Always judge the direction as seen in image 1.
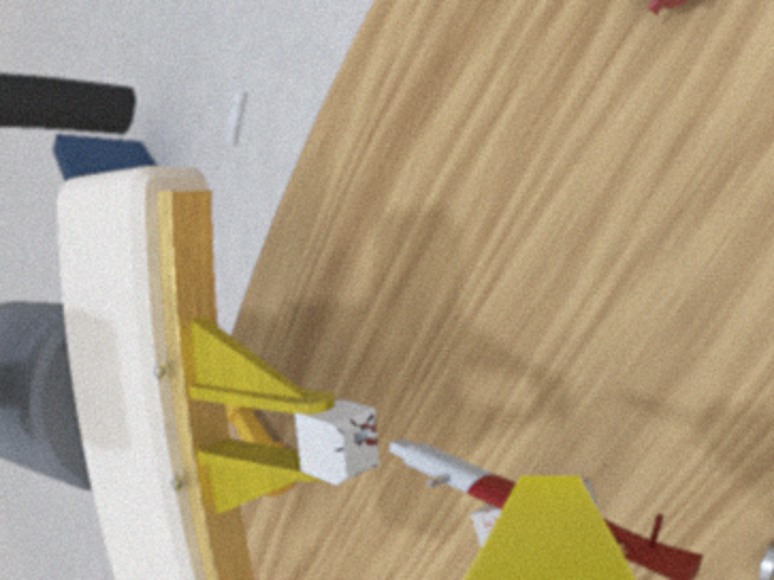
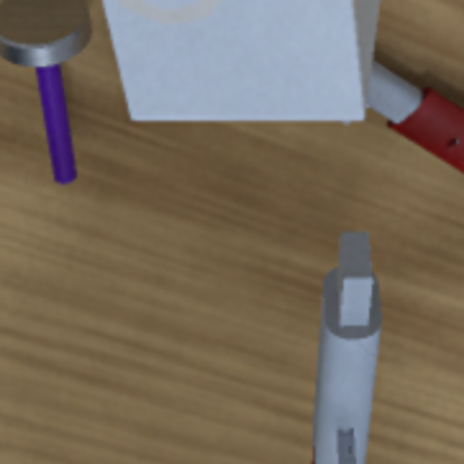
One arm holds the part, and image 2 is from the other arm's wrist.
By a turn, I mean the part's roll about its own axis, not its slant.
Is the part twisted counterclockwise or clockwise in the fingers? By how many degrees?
Clockwise, 9°

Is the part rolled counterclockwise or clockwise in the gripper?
Clockwise
